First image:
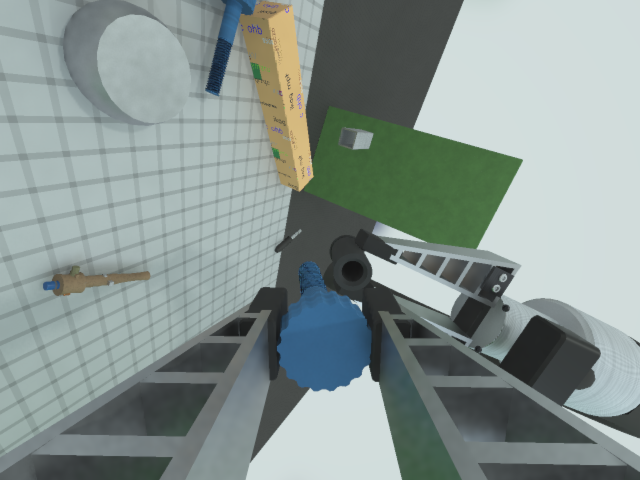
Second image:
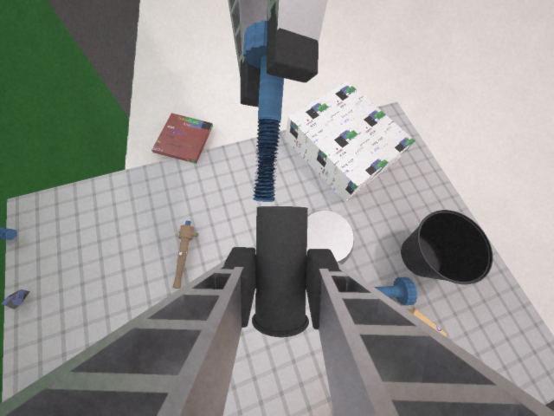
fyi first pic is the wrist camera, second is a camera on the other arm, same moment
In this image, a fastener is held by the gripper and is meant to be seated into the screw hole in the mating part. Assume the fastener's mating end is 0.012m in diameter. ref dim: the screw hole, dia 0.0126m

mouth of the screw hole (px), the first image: (352,272)
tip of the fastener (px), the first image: (308,271)
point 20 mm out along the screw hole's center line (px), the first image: (356,284)
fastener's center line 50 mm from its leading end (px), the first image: (317,308)
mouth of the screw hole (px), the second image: (282,207)
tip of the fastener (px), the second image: (263,200)
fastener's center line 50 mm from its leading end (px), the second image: (270,99)
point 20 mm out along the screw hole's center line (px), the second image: (282,160)
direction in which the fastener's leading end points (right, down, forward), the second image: [-0.08, 0.98, 0.16]
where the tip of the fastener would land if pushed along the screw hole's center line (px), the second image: (263,204)
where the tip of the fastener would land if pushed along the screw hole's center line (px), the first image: (309,269)
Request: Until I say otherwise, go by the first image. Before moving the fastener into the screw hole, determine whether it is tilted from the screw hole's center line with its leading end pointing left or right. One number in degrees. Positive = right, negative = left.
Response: -7.1
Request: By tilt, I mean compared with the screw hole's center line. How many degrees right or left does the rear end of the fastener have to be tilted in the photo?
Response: 7.1° left.
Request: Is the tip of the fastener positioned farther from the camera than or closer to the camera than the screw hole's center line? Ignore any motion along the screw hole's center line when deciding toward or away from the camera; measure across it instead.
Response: closer
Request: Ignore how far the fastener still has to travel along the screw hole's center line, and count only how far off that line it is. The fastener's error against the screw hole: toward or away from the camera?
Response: Toward
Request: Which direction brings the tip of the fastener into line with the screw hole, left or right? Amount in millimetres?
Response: right, 24.6 mm
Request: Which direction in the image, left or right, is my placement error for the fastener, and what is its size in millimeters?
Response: Left, 24.6 mm
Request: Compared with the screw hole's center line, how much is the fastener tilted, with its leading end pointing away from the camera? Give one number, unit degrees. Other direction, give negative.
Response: 0.1
